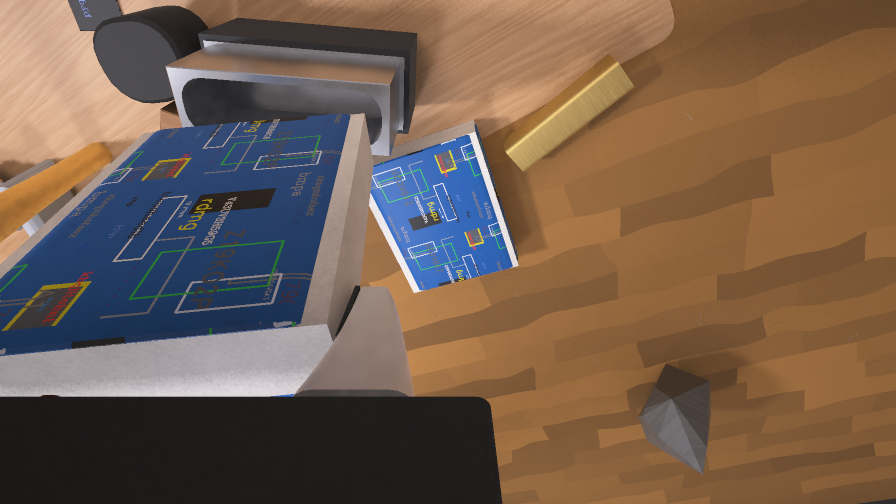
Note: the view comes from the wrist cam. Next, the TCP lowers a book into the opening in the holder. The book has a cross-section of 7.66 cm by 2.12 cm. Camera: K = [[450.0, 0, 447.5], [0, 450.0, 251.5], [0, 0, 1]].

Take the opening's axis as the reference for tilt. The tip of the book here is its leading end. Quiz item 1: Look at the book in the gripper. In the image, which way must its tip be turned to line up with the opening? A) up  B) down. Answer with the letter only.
B

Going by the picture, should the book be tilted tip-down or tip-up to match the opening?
tip-down

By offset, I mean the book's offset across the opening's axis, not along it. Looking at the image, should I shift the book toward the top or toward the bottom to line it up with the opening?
Shift it toward the top of the image.

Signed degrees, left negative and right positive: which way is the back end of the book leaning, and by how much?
+5°

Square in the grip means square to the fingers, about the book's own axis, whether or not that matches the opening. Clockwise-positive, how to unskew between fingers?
+4°

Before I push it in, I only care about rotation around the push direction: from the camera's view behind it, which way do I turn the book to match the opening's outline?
Clockwise
